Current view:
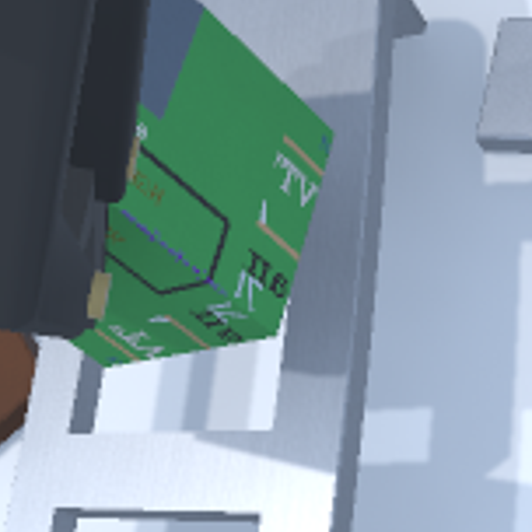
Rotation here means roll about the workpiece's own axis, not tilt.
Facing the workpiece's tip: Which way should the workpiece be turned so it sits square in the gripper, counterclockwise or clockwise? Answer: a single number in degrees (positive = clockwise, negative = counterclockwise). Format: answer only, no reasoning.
-1
